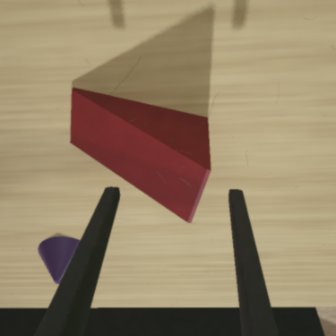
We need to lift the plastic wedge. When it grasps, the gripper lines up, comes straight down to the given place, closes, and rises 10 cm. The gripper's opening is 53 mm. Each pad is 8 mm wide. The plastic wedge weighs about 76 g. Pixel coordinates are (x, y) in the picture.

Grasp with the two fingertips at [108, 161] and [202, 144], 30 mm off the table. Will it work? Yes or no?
No
